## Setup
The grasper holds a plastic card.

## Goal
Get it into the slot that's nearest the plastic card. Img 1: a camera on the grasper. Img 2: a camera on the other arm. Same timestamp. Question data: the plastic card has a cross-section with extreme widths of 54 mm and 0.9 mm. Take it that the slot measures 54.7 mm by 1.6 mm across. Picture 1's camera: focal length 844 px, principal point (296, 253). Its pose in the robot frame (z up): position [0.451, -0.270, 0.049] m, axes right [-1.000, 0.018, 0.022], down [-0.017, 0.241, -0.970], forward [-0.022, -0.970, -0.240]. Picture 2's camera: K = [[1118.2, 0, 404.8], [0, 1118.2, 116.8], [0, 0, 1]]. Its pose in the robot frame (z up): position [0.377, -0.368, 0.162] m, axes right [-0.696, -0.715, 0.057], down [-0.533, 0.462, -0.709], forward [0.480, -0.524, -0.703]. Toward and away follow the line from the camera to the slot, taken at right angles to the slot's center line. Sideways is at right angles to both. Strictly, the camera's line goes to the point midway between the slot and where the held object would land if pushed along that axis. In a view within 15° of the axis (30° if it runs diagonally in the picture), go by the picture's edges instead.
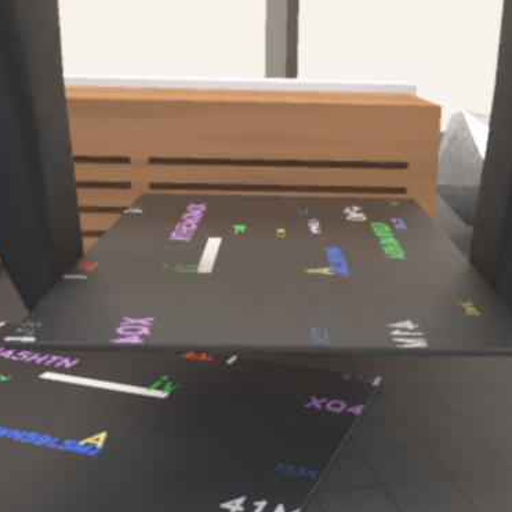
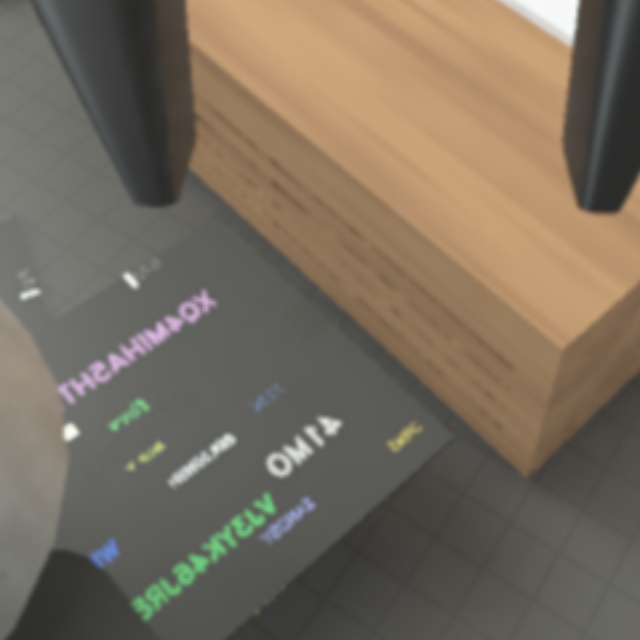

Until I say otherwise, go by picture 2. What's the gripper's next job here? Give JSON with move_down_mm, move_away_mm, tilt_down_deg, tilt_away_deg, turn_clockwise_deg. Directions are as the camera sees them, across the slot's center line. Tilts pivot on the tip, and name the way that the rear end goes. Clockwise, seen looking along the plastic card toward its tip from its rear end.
{"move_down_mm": 0.0, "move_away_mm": 0.0, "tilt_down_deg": 0, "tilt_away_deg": 0, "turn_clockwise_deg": 0}
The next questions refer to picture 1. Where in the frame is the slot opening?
(278, 188)
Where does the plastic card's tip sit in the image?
(278, 197)
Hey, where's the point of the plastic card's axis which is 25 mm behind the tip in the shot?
(277, 223)
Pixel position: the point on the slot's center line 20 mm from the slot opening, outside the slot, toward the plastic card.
(278, 205)
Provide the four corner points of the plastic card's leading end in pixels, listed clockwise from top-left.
(148, 193), (406, 197), (406, 202), (148, 197)
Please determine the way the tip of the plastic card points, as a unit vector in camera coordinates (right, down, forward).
[-0.02, -0.24, 0.97]
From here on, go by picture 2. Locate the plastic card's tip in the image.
(329, 318)
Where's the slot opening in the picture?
(382, 278)
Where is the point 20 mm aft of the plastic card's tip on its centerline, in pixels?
(224, 396)
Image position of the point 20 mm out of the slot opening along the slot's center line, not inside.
(285, 351)
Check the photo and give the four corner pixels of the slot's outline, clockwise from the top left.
(275, 181), (507, 384), (506, 390), (275, 187)
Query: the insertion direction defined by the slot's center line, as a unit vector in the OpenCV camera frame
[0.72, -0.46, 0.52]
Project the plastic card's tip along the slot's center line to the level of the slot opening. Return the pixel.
(382, 278)
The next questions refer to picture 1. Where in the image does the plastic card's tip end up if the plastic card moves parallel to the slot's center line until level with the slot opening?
(278, 188)
